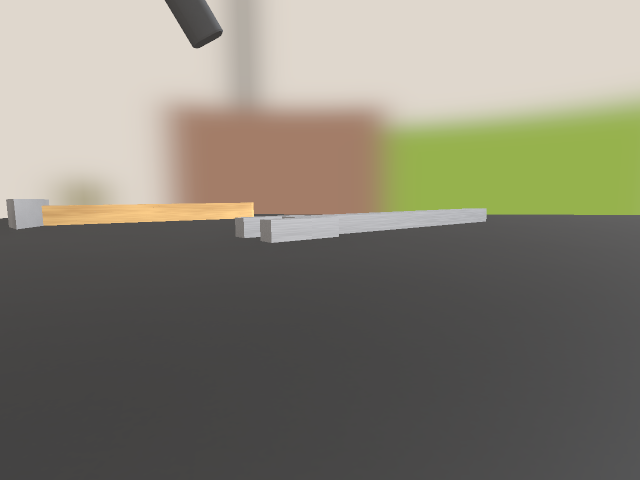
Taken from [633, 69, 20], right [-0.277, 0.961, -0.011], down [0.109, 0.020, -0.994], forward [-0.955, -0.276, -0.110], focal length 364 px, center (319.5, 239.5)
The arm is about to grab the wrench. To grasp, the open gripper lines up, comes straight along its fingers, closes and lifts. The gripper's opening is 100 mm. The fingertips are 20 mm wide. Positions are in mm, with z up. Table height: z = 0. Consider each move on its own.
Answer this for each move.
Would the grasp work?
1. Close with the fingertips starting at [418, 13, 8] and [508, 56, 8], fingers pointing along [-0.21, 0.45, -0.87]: No.
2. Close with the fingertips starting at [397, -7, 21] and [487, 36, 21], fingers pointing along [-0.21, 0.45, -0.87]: No.
